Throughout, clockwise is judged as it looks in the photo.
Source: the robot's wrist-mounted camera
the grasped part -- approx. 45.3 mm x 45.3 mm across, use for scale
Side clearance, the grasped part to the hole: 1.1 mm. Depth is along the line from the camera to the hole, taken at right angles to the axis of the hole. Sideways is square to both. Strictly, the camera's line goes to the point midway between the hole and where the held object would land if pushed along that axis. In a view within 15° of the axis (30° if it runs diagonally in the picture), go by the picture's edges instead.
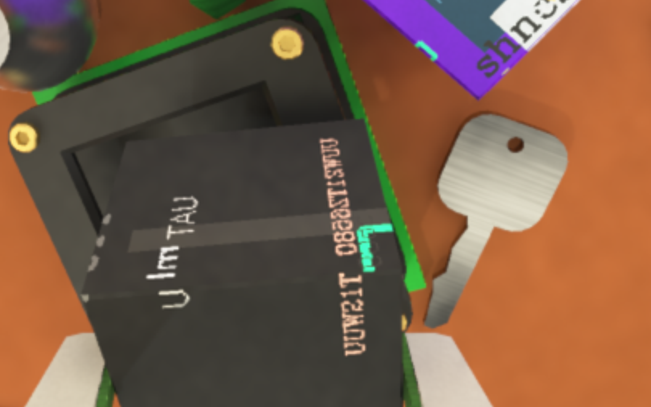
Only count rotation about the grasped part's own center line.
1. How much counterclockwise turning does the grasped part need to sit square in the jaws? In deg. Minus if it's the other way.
-6.6

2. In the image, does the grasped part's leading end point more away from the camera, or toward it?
away

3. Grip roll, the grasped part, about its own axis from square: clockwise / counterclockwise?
counterclockwise
